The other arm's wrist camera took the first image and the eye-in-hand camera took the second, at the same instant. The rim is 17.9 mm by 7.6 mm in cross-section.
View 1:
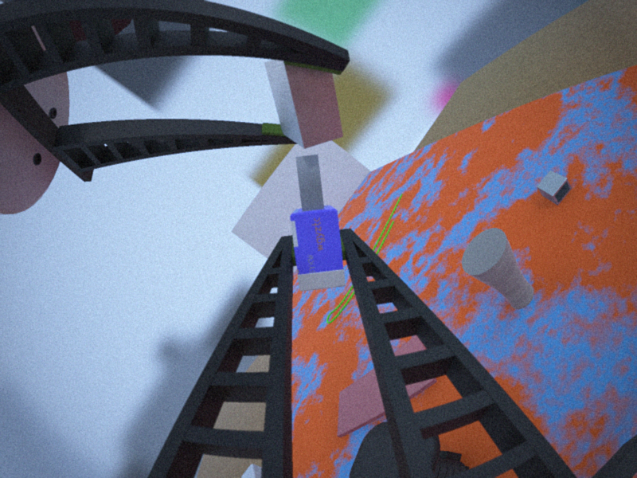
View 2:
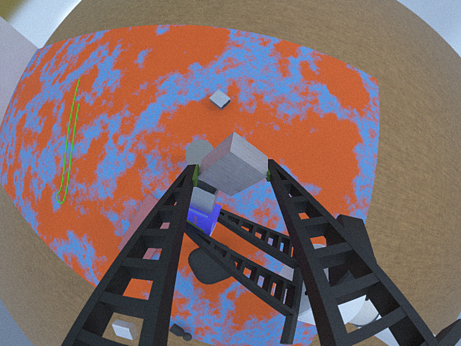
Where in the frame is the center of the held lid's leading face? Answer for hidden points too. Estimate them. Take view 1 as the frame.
[310, 135]
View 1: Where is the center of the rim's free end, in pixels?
[307, 158]
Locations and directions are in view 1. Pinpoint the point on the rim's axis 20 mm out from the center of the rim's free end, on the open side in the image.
[301, 108]
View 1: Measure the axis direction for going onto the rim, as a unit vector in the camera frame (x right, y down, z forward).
[0.12, 0.98, 0.18]
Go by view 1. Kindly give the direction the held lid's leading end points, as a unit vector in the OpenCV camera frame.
[0.18, 0.74, 0.64]
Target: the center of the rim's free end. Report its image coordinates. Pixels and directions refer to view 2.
[204, 185]
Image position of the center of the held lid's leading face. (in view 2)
[216, 178]
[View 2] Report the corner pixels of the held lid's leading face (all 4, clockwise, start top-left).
[202, 159], [233, 178], [230, 196], [196, 177]
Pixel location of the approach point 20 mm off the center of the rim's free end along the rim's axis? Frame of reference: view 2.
[209, 159]
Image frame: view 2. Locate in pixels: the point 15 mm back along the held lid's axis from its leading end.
[232, 166]
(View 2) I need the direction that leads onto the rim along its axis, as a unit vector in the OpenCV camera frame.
[-0.23, 0.75, 0.61]
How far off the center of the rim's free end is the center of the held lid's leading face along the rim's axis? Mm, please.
8 mm
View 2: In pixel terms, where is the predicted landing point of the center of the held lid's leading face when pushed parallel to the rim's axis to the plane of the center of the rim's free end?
[214, 187]
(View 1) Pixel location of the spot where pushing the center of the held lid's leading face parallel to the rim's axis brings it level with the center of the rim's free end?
[312, 156]
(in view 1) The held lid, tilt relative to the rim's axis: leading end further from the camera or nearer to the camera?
further
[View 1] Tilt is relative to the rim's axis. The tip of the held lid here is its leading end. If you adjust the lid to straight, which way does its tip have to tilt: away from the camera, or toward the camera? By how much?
Toward the camera, 30 degrees
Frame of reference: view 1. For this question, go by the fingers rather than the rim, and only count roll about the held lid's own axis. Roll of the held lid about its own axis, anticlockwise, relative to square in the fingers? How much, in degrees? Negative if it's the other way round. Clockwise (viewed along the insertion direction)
-14
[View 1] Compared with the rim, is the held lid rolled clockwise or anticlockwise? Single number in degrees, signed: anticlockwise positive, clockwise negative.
17
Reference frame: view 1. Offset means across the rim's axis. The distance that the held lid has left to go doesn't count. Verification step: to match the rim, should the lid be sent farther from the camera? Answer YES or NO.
YES
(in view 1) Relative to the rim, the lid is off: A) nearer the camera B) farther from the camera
A
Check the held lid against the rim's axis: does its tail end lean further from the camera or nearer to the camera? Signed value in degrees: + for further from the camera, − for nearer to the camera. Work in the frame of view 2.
-14
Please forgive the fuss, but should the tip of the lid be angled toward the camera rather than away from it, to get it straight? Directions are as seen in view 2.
Yes
